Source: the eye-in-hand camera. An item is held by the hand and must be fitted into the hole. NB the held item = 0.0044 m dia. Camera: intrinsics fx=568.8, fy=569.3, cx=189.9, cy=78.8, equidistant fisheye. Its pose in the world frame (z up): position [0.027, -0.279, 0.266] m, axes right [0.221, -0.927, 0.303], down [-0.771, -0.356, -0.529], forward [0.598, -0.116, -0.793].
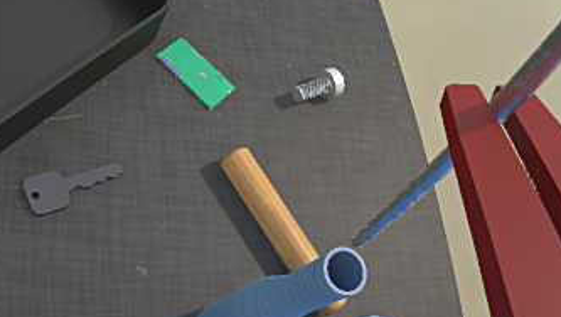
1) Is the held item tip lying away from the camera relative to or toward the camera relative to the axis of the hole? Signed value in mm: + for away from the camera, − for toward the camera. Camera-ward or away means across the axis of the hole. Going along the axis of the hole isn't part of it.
+3
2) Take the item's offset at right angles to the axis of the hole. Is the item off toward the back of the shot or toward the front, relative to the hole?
Toward the back
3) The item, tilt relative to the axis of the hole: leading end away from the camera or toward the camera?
Away
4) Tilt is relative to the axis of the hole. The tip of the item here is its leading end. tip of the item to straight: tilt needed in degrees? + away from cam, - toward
-17°
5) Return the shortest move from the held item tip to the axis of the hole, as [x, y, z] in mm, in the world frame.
[-6.8, -1.9, 0.0]
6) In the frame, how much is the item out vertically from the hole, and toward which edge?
7 mm, toward the top edge
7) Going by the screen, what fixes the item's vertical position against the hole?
Bring it lower
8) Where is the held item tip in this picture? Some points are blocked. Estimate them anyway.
(358, 241)
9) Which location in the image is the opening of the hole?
(345, 270)
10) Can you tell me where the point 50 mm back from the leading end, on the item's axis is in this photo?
(418, 188)
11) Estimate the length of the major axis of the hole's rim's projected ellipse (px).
42 px
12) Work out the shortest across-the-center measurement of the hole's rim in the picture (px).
35 px
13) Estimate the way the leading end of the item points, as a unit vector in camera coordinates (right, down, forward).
[-0.01, 0.49, 0.87]
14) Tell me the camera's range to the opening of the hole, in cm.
18.4 cm
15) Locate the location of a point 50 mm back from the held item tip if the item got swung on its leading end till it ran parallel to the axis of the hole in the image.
(466, 175)
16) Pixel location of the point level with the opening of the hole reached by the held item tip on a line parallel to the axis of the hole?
(342, 249)
